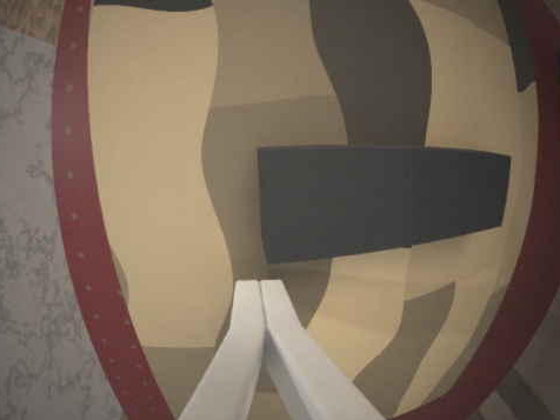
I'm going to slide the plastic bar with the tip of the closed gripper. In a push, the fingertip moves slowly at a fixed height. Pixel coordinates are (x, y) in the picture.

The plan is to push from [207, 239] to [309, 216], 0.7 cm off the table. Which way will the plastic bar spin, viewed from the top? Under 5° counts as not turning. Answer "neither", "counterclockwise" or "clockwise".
neither
